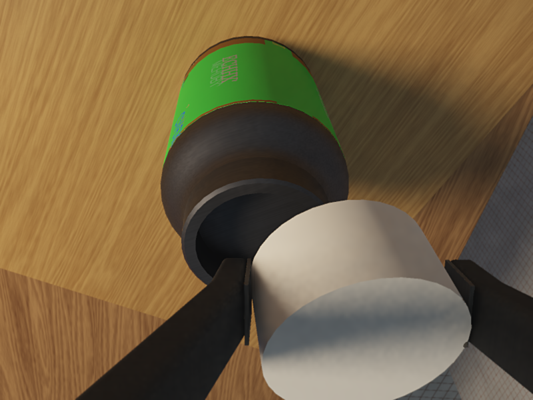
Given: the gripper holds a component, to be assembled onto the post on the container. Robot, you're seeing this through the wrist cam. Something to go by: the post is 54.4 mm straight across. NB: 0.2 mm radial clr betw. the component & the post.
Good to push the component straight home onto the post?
Not yet. Tilt the component's tail end 4 deg left and 3 deg to the near side, pivoting on its leading end. Shift the component 24.8 mm left and 5.3 mm to the near side. Then guide it straight on.

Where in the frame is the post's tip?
(259, 246)

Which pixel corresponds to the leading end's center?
(338, 270)

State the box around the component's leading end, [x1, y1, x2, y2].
[249, 199, 425, 327]

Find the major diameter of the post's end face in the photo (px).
150

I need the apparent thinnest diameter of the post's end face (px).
115

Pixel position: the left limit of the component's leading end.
(251, 289)

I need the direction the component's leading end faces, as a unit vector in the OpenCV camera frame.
[-0.13, -0.60, 0.79]

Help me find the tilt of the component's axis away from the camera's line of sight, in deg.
48

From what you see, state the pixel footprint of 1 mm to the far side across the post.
2.2

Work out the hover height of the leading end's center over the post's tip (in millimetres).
12.7

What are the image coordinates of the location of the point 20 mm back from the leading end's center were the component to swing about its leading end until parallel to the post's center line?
(351, 317)
